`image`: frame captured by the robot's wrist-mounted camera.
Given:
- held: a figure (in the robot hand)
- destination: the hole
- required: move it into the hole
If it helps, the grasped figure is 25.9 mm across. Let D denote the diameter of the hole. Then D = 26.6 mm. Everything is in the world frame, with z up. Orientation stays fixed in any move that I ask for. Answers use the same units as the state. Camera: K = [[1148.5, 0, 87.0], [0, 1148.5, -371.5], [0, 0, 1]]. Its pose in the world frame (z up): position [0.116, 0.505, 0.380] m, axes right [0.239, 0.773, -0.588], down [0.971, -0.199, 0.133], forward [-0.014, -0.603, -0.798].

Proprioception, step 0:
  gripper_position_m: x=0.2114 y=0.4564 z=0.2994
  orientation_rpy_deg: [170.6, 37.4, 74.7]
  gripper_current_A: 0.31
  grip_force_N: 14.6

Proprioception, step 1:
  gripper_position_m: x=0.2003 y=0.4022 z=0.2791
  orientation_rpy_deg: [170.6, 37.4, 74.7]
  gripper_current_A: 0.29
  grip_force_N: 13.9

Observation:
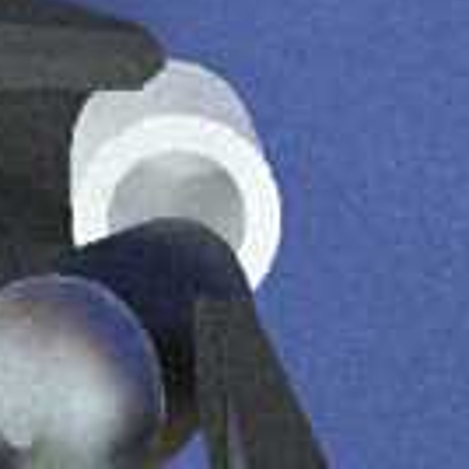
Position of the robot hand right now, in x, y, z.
x=0.2003 y=0.4022 z=0.2791
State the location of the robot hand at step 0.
x=0.2114 y=0.4564 z=0.2994
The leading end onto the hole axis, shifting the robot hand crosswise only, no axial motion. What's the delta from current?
x=0.0019 y=0.0023 z=-0.0018
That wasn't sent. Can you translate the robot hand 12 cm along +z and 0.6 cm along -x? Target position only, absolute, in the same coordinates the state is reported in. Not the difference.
x=0.1943 y=0.4022 z=0.3991
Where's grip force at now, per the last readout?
13.9 N
